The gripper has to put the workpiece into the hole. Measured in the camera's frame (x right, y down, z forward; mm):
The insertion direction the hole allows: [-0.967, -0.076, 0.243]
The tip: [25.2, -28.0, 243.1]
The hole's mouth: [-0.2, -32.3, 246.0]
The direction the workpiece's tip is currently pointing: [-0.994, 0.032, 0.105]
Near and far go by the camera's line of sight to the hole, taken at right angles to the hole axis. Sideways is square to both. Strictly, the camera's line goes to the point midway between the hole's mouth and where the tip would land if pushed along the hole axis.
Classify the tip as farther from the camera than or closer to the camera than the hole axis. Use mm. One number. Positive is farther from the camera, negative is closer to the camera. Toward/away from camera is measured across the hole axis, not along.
3.1

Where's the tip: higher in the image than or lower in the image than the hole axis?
Lower

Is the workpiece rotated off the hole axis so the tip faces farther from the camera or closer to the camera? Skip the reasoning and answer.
Closer

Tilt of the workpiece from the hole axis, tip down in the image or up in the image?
Down
